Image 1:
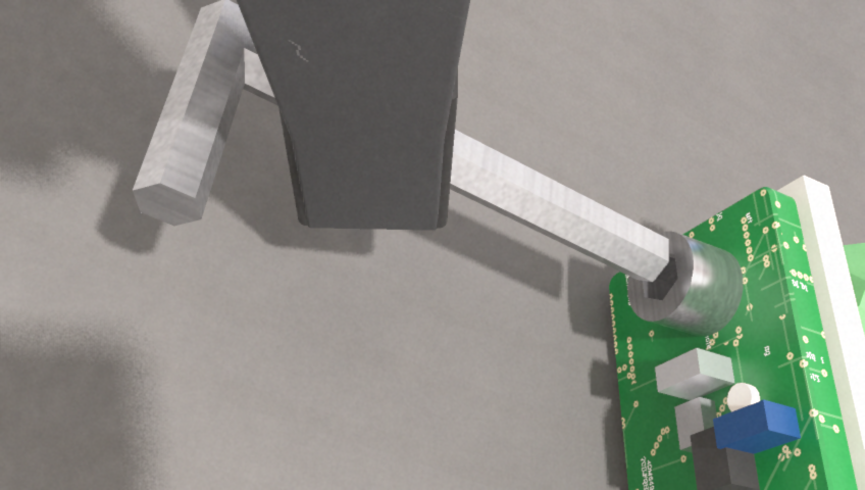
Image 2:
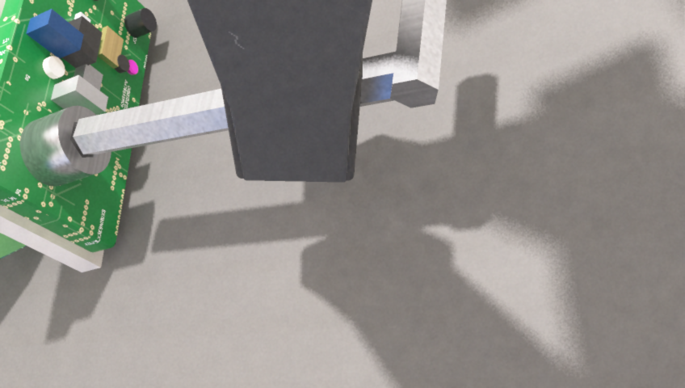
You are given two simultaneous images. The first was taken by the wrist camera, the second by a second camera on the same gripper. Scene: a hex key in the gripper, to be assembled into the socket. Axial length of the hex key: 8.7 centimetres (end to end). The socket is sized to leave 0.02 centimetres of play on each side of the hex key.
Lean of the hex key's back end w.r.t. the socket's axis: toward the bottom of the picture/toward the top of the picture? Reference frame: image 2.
Down
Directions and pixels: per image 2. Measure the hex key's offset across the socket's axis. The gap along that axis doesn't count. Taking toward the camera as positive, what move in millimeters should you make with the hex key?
-2.4 mm
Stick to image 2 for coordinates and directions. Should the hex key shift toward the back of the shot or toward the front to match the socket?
Toward the back
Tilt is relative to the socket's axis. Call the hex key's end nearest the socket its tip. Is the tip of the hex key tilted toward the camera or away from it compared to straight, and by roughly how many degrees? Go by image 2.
Away from the camera, 5°
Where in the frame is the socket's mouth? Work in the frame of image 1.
[659, 275]
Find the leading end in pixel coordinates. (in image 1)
[654, 260]
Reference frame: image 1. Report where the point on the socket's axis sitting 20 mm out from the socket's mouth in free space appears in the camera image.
[571, 246]
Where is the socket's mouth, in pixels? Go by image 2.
[85, 139]
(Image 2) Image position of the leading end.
[87, 137]
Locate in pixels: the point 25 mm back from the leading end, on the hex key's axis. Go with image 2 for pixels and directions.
[170, 120]
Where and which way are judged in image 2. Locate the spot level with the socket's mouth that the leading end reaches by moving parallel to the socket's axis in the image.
[78, 140]
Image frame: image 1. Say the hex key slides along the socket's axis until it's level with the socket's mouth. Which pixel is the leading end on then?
[666, 264]
